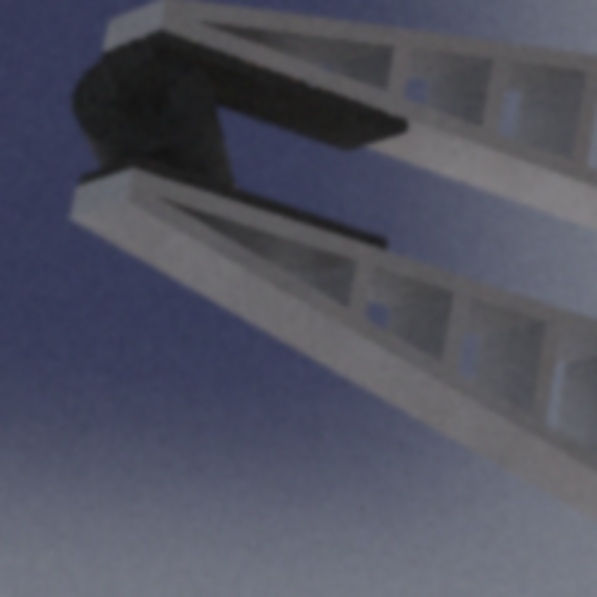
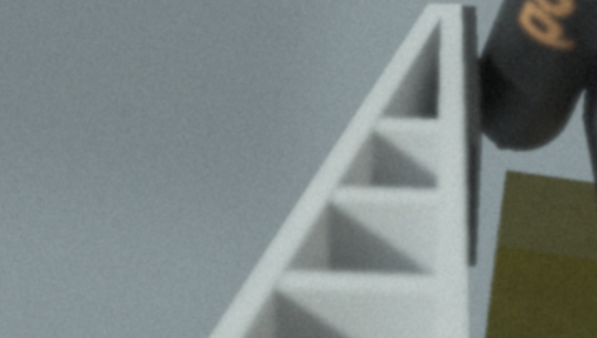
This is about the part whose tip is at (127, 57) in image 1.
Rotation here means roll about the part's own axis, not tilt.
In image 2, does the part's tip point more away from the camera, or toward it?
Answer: away
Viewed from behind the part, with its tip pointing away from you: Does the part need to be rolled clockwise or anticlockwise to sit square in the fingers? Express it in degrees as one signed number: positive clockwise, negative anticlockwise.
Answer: -16
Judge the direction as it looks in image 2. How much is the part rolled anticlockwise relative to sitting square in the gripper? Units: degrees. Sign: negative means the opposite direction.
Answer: -16
